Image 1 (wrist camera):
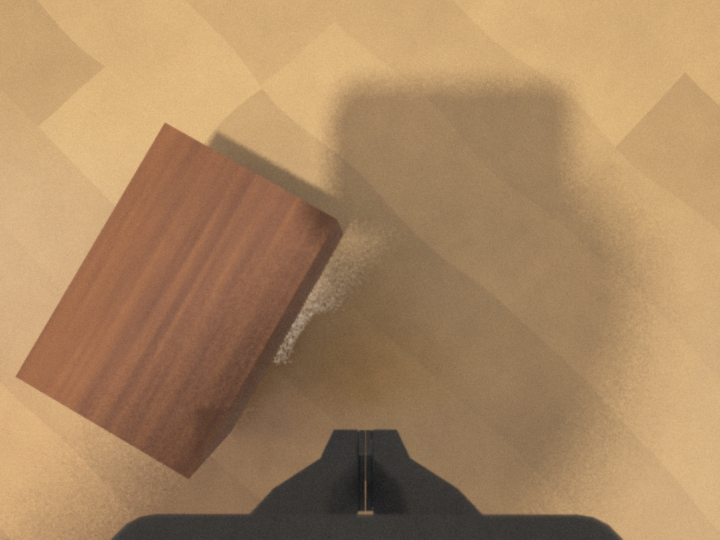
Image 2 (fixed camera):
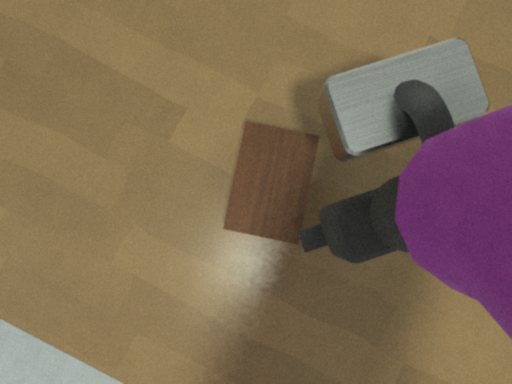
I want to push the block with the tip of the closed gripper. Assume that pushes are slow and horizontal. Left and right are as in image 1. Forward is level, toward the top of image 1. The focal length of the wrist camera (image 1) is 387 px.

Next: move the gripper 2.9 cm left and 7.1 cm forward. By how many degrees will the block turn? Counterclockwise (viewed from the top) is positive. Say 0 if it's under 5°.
28
